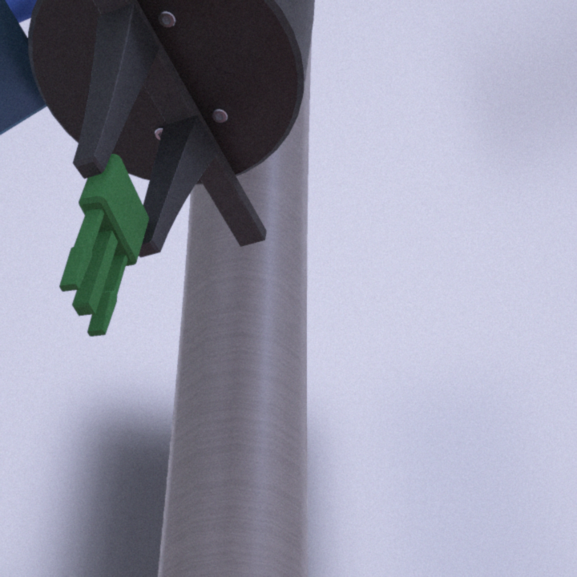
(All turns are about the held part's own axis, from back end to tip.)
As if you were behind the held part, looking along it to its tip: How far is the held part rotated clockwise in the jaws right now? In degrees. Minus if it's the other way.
-9
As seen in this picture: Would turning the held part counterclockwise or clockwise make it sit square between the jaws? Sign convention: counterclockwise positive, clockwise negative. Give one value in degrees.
+9
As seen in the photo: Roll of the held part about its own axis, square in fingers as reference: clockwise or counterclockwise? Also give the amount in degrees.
clockwise, 9 degrees
